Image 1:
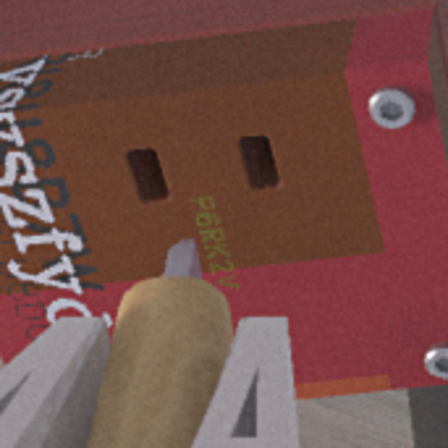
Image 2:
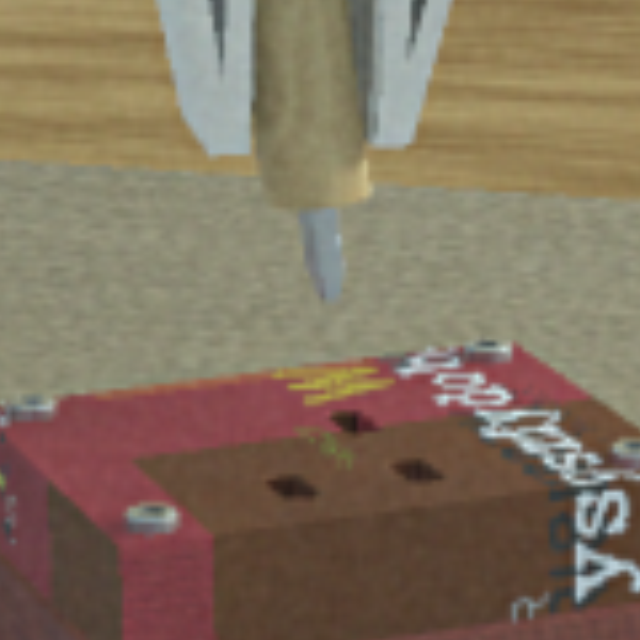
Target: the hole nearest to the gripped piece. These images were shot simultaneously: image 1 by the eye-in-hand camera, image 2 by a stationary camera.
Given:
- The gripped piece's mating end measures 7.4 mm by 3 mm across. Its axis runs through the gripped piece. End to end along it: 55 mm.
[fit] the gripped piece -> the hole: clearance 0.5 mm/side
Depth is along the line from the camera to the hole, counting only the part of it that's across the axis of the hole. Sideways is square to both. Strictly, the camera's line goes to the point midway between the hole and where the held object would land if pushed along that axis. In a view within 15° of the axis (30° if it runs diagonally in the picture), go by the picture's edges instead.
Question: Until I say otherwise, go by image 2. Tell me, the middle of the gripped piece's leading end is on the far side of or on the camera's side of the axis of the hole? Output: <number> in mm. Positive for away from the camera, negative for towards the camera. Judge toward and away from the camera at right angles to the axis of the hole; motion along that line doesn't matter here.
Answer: -2.3
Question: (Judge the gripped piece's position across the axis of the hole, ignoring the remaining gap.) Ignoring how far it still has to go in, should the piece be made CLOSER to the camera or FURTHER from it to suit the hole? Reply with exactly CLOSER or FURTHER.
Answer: FURTHER
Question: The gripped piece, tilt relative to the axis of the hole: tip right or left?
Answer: Right
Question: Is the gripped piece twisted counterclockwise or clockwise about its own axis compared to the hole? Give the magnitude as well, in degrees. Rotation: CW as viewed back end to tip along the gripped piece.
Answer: Clockwise, 7°
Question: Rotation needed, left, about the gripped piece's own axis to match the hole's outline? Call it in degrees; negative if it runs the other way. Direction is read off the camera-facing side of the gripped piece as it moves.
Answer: -7
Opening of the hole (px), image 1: [259, 163]
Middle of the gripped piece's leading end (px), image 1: [190, 251]
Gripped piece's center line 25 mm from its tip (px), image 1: [161, 414]
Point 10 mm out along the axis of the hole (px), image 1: [246, 207]
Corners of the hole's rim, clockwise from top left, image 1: [237, 139], [267, 135], [281, 187], [252, 190]
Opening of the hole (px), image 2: [291, 486]
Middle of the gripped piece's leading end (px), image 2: [328, 297]
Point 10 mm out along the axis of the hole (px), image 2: [290, 403]
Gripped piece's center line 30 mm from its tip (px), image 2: [297, 39]
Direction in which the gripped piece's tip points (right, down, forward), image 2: [0.11, 0.96, 0.24]
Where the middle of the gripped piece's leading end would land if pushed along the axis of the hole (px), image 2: [330, 492]
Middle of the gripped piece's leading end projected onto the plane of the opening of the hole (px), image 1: [228, 143]
